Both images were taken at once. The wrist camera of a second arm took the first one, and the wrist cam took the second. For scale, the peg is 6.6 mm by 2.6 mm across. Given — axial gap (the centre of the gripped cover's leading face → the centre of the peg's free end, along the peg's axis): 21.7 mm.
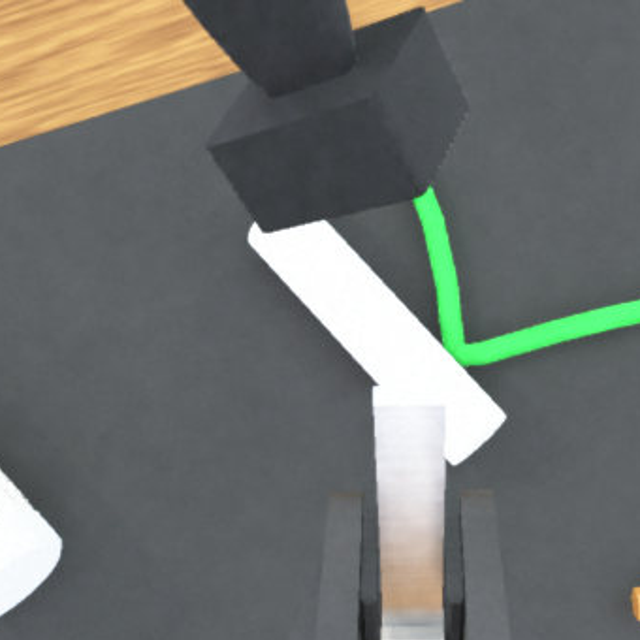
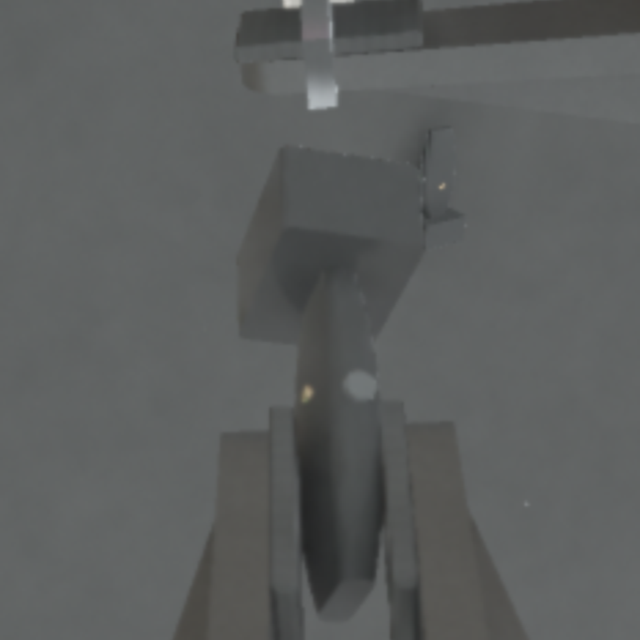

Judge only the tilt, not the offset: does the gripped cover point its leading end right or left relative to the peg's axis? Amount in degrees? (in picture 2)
0°

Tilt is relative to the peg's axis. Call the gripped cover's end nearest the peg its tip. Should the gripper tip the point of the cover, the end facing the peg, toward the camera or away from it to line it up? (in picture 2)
Away from it

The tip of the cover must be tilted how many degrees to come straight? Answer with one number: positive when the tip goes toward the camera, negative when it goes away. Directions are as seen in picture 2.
-26°

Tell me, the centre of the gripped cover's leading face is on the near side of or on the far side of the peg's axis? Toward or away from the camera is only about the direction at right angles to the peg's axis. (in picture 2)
Far side

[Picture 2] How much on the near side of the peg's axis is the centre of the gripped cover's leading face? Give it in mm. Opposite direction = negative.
-3

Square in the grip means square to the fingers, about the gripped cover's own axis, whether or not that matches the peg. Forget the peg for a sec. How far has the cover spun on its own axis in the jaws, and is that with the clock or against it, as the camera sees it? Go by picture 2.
18 degrees with the clock

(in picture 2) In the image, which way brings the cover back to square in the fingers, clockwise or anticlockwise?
anticlockwise

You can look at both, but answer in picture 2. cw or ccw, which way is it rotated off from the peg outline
cw

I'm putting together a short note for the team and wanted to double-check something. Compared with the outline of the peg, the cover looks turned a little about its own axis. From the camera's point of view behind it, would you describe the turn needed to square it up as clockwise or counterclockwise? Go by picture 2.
Counterclockwise

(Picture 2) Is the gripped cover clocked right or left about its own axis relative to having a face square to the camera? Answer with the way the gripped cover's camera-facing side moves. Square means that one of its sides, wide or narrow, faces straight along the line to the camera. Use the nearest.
Right
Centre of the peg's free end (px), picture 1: [409, 395]
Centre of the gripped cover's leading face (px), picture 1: [365, 172]
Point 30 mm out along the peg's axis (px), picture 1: [406, 65]
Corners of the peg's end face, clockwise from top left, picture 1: [374, 387], [445, 386], [446, 404], [373, 405]
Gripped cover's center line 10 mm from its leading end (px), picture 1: [299, 54]
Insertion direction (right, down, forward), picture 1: [0.02, 0.67, 0.74]
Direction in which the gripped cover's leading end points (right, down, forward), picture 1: [0.45, 0.61, 0.65]
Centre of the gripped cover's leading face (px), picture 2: [324, 212]
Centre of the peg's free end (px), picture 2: [319, 73]
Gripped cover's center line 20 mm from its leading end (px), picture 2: [335, 421]
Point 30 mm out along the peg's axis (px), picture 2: [326, 222]
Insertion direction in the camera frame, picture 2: [-0.01, -0.61, 0.79]
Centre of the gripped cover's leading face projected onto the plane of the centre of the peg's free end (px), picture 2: [319, 107]
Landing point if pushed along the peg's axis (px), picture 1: [374, 393]

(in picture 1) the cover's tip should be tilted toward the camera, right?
no
